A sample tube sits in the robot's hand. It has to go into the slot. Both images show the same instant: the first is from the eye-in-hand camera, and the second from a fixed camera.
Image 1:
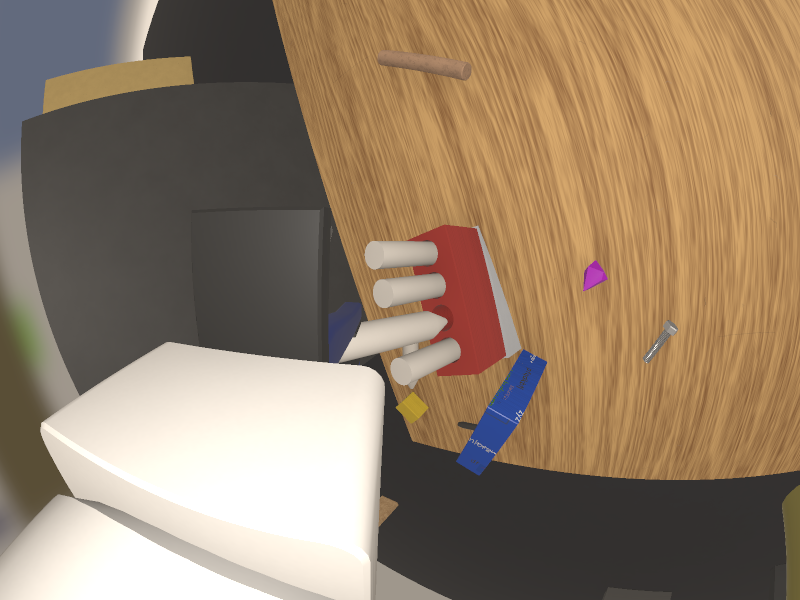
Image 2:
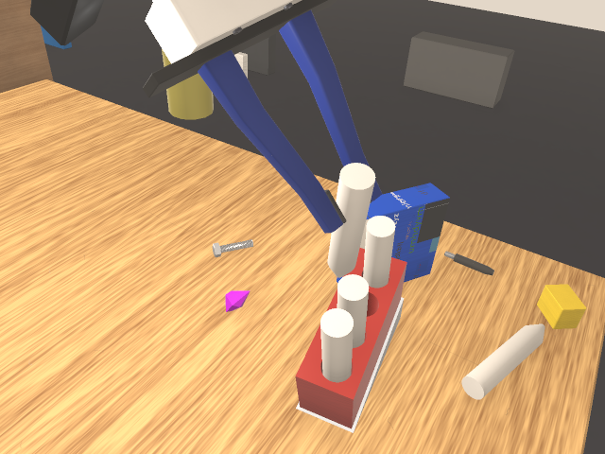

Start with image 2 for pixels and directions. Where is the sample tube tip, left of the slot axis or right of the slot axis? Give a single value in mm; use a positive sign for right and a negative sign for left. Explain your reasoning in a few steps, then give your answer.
Tip at [339, 274], slot at [364, 303]
Gap along the axis ≈ 24.4 mm
Pushed straight in, it lands at [339, 294]
Its miss has a component of 25.2 px left
Scale that way ≈ 1.36 px/mm
Offset = 25.2 / 1.36 = 18.5 mm
So: -18.5
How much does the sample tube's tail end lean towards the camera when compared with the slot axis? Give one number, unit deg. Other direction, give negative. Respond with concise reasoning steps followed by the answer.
If it were straight, the sample tube would be seen about 35° from end-on
It's seen about 31° from end-on
Its tail end leans 35 - 31 = 4° towards the camera, so its tip points away from the camera
So: 4
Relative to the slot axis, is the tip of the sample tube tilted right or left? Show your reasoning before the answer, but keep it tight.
Tip at [339, 274]
50 mm back along its center line: [346, 234]
If it were straight, that would be at [339, 228]
The difference has a component of 7.5 px right
At about 1.59 px/mm, that's 7.5 / 1.59 = 4.7 mm
Its tail end leans asin(4.7 / 50) = 5° that way, so its tip points left
So: Left
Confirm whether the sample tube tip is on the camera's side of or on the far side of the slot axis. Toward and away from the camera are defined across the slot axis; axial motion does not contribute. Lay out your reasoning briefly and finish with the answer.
Image 2: tip at [339, 274], slot at [364, 303]
Image 1: tip at [444, 321], slot at [442, 318]
Let g be the gap along the axis, d the offset away from image 2's camera, and s the offset to the right in image 2
s ≈ -18.4 mm
In image 2 it looks 18.6 mm out along the axis: 0.54 g + 0.84 d + 0.04 s = 18.6
In image 1 it looks -1.1 mm out along the axis: 0.6 g - 0.19 d + 0.78 s = -1.1
Solving: g = 24.4 mm, d = 7.3 mm
So: Far side
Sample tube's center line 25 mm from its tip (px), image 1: [419, 327]
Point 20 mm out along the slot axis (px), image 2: [365, 288]
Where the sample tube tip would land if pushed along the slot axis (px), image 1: [462, 315]
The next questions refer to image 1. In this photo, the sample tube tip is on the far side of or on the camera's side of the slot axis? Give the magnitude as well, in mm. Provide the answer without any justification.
19.6 mm to the camera's side
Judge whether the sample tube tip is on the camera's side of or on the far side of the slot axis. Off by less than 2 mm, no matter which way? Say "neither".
Camera's side
